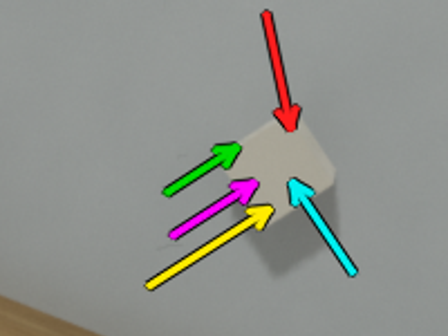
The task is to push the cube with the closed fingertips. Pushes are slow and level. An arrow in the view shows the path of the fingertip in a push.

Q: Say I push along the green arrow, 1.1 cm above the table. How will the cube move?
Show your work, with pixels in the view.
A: The push goes from (167, 192) to (236, 147).
In the view, it goes mostly right.
The center of mass is at (279, 165).
The push's line passes above the center of mass.
Pushing right, above the center of mass, turns it clockwise.
Answer: It slides, and turns clockwise by about 30° (seen from above).
